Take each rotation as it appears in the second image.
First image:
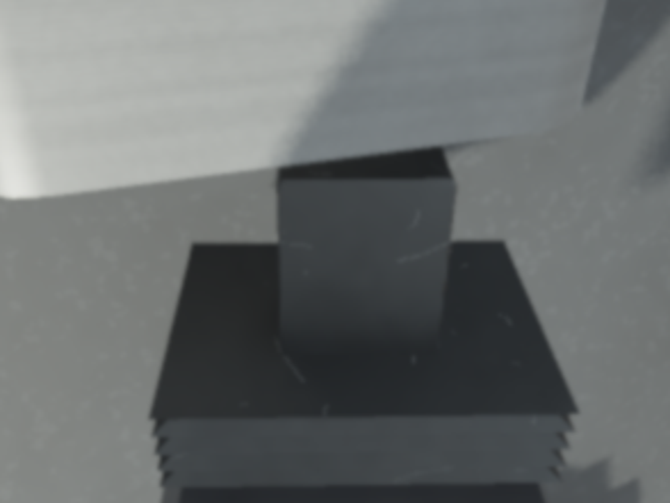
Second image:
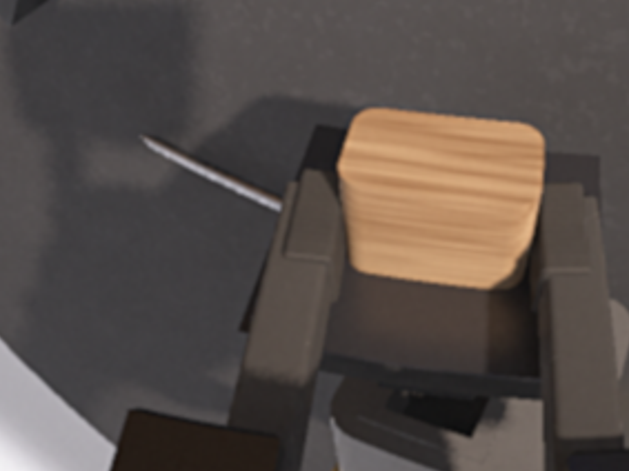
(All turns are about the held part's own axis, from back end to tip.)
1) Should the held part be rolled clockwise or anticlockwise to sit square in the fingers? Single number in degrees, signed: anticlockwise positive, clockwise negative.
5

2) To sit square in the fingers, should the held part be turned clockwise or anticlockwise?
Anticlockwise
